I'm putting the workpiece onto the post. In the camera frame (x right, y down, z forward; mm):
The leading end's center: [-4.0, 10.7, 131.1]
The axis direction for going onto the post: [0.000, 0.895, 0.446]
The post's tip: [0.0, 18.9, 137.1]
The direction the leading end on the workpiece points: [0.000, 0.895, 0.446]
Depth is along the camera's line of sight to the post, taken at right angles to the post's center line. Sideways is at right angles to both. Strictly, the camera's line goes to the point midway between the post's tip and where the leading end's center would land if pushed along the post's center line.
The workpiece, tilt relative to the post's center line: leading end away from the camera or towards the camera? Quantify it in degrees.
0°
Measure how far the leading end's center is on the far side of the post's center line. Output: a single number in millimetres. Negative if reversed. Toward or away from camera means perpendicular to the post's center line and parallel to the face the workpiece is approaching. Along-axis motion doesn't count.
-1.6
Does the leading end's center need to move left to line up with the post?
no
